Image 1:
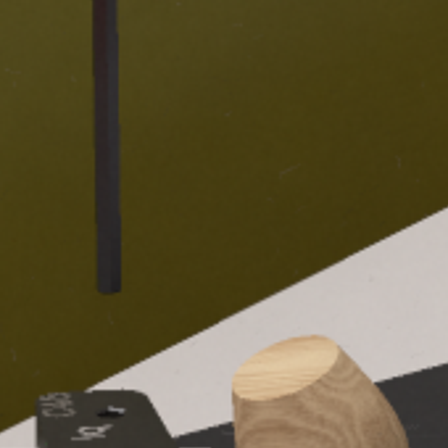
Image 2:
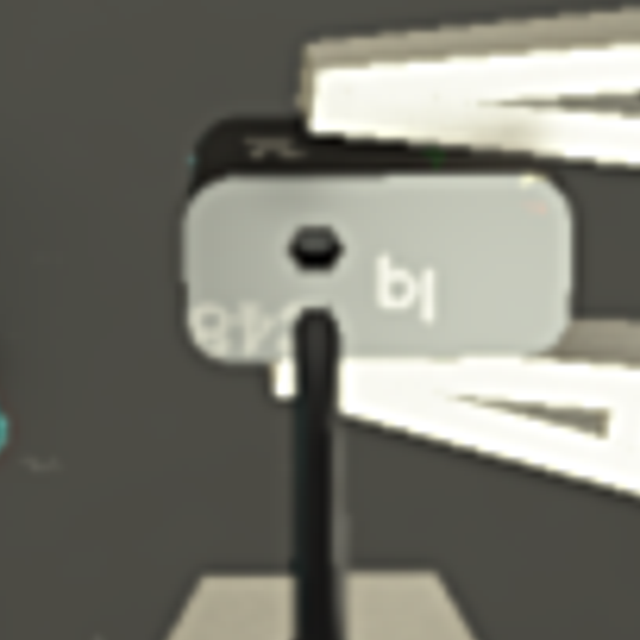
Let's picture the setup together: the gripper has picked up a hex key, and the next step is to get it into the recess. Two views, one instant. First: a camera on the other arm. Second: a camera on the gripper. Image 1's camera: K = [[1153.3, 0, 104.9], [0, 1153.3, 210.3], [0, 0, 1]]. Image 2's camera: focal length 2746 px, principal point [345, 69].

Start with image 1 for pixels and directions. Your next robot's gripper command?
It's lined up and straight, so slide it straight in.
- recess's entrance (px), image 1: [111, 412]
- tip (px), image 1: [109, 291]
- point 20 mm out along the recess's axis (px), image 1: [108, 254]
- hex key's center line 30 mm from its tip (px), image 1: [105, 43]
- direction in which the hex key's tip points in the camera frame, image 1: [0.02, 0.99, 0.14]
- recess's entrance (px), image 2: [315, 249]
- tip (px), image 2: [316, 324]
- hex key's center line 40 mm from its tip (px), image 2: [319, 585]
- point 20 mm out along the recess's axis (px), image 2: [316, 348]
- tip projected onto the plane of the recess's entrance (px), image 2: [315, 249]
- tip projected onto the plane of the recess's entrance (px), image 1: [111, 412]
